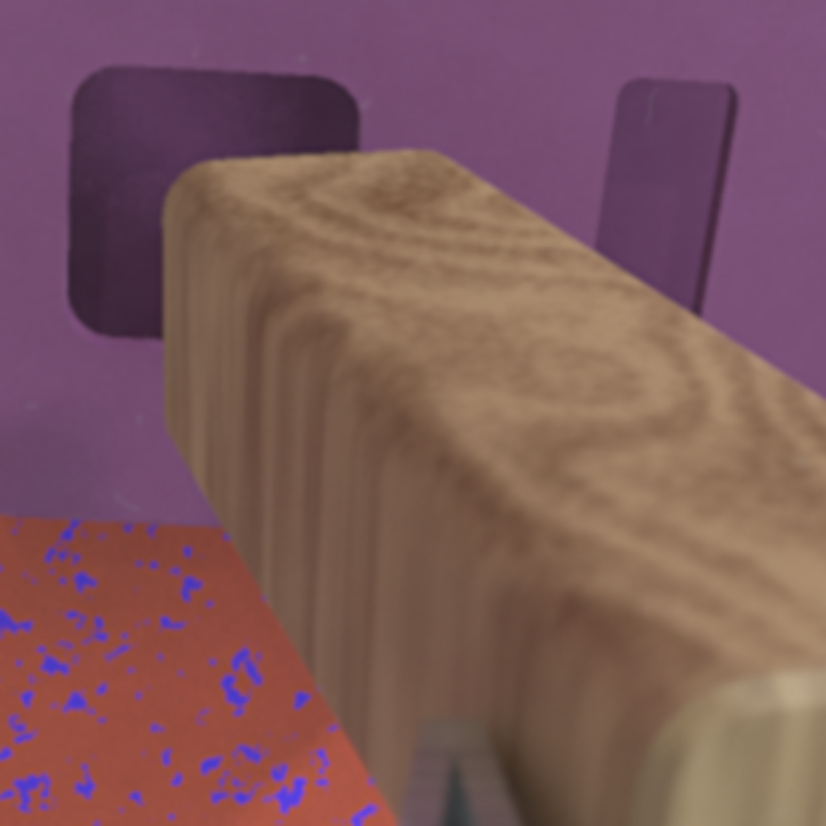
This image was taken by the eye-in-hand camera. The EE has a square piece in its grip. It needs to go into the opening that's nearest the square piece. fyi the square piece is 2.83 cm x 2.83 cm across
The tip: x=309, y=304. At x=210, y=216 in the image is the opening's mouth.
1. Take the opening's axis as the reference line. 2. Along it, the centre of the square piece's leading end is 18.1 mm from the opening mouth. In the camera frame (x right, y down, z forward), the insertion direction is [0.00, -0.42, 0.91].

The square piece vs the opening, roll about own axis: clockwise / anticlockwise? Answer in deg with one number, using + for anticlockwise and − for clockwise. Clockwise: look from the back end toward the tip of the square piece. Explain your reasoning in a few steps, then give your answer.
Across its tip, its midline runs from x=172, y=314 to x=443, y=295
Matched to the opening, that would run from x=172, y=306 to x=442, y=302
So it's rolled about 3° anticlockwise
So: +3

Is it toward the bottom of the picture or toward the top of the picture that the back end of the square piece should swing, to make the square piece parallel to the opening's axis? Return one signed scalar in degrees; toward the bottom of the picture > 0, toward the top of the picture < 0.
-1

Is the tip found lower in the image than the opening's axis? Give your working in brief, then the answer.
Tip at x=309, y=304, opening at x=210, y=216
Gap along the axis ≈ 18.1 mm
Pushed straight in, it lands at x=299, y=252
Its miss has a component of 35.5 px toward the bottom of the picture
Scale that way ≈ 9.66 px/mm
Offset = 35.5 / 9.66 = 3.7 mm
So: yes
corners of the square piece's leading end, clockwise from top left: x=171, y=172, x=452, y=156, x=435, y=424, x=172, y=447
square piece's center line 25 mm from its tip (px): x=398, y=397
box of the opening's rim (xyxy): [63, 62, 367, 360]
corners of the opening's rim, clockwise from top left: x=70, y=62, x=367, y=78, x=340, y=360, x=63, y=346
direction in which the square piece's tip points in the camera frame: [-0.22, -0.42, 0.88]
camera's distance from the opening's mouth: 18.4 cm
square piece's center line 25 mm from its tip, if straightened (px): x=328, y=396
